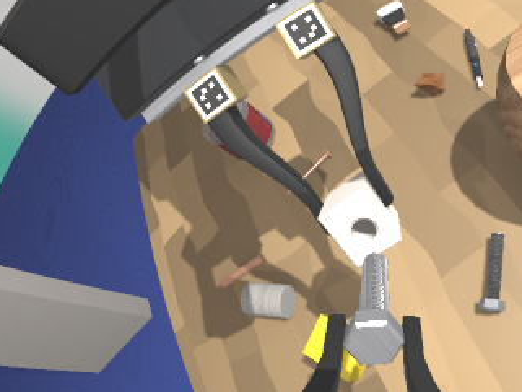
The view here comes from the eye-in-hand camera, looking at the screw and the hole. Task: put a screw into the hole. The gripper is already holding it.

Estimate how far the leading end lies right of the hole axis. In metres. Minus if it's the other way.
0.0055

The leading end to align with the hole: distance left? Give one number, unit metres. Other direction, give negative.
0.0055
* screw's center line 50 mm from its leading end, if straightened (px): [373, 340]
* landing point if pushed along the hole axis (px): [375, 254]
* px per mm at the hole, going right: 2.5
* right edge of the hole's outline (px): [376, 233]
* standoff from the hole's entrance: 0.0075 m
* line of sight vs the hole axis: 22 degrees
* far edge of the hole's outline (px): [362, 244]
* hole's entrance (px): [363, 233]
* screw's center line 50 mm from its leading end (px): [373, 340]

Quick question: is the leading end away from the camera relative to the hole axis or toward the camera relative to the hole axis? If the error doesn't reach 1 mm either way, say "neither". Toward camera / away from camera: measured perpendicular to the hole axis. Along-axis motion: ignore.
away

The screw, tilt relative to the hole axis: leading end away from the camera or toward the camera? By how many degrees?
0 degrees
